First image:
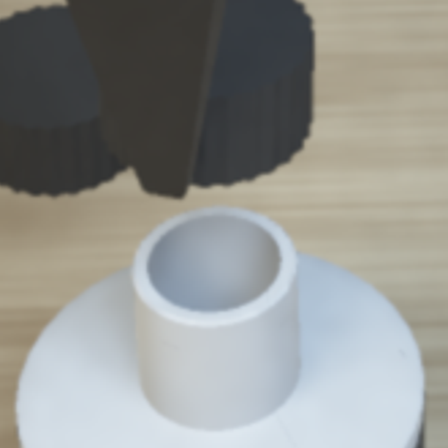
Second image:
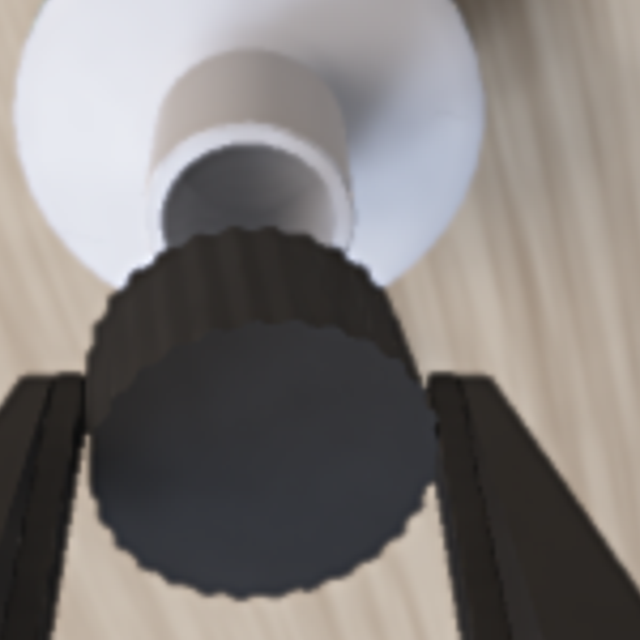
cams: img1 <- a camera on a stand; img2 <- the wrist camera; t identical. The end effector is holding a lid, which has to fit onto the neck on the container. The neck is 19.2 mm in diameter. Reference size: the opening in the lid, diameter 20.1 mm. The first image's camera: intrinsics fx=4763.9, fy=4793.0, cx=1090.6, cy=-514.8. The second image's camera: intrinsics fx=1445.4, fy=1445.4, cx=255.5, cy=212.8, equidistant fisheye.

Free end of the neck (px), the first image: (214, 263)
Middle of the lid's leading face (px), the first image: (206, 121)
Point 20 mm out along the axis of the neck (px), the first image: (207, 141)
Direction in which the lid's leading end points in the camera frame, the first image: [-0.10, 0.86, 0.50]
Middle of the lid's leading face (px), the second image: (245, 367)
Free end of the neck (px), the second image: (248, 222)
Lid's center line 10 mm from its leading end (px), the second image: (261, 447)
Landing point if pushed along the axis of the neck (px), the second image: (247, 223)
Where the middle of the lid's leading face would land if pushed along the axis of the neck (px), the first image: (214, 263)

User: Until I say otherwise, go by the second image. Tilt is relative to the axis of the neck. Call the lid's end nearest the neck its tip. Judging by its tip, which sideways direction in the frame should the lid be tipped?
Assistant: Right

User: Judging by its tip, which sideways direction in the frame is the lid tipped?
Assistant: Left

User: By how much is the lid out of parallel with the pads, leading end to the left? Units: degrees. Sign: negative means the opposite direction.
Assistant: 7

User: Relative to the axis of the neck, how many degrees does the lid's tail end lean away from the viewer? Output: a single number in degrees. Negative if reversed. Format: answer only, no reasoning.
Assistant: 0

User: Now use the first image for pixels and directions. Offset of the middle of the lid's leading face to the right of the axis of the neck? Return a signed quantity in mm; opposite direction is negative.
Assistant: 0
